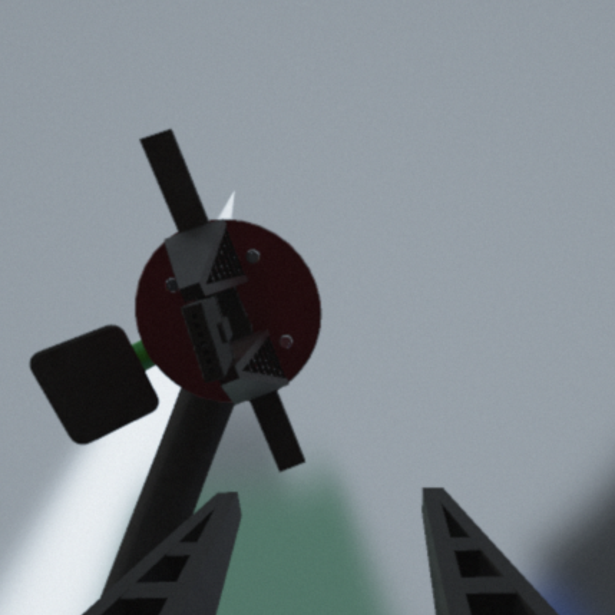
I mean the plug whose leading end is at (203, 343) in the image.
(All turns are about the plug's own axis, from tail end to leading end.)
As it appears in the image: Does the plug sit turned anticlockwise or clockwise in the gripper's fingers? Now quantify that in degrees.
Clockwise, 5.7°
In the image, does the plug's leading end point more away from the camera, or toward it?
Toward
